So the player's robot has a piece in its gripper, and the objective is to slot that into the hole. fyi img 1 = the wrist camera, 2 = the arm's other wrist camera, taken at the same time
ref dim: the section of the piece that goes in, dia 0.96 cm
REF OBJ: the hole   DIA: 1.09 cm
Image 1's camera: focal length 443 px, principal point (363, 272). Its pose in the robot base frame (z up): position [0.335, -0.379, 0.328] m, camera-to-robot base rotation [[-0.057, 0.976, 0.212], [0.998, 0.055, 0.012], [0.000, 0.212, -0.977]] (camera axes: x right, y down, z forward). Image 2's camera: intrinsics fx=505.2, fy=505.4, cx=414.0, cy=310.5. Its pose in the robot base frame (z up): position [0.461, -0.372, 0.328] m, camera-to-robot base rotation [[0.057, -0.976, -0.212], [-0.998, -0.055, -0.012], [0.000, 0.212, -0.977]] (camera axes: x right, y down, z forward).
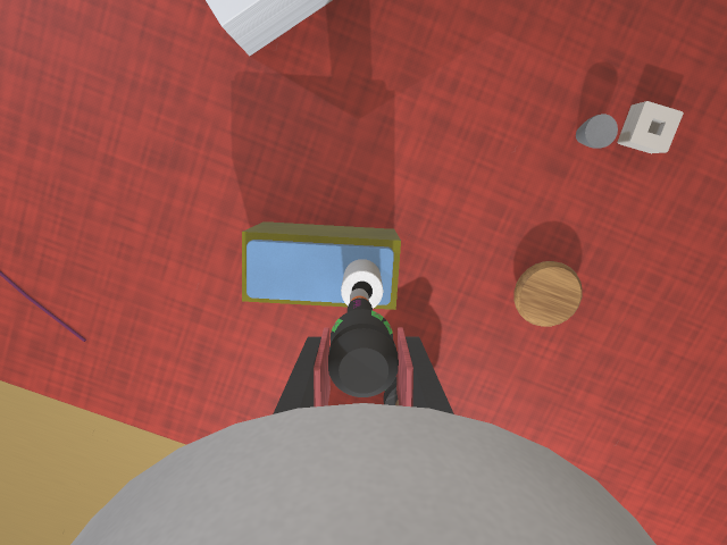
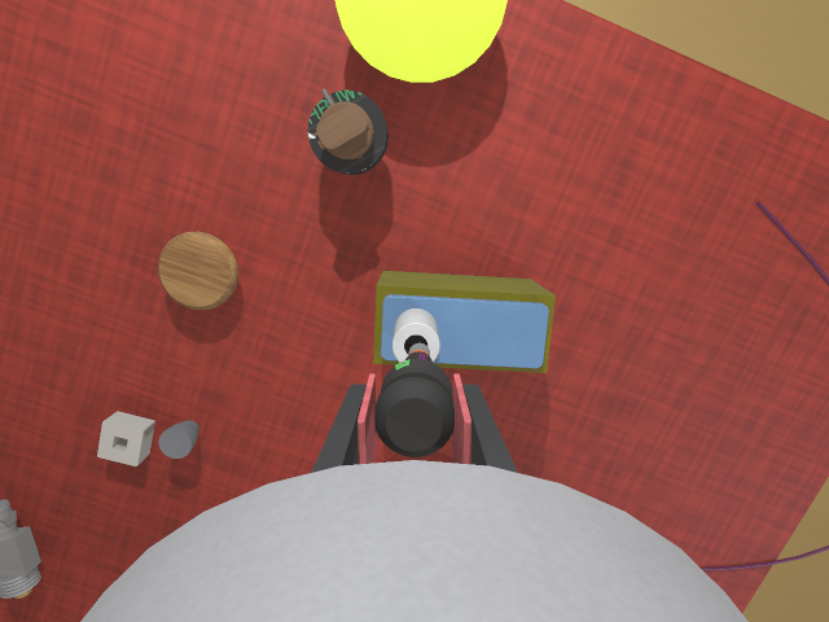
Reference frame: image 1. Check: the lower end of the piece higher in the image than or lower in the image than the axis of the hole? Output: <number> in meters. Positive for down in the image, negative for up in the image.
0.000
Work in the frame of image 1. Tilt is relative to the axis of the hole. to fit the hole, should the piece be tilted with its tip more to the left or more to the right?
right
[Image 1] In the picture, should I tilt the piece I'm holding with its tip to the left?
No
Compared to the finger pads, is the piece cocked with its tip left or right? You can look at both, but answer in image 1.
left
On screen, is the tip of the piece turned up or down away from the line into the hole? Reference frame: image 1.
up
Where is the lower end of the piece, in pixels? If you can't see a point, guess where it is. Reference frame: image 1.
(359, 297)
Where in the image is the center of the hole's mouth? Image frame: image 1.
(362, 291)
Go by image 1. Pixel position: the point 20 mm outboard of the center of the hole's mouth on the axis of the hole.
(361, 301)
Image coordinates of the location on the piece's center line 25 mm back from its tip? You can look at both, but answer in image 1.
(360, 313)
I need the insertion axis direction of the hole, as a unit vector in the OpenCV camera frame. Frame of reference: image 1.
[0.00, -0.21, 0.98]
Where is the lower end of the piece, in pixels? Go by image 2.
(419, 353)
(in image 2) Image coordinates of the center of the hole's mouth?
(416, 346)
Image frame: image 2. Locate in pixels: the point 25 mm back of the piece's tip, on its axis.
(418, 369)
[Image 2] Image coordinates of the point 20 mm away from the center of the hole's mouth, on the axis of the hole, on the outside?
(416, 359)
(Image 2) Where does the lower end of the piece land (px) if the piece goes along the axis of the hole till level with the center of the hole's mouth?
(419, 346)
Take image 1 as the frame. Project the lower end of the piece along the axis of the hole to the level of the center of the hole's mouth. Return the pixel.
(359, 291)
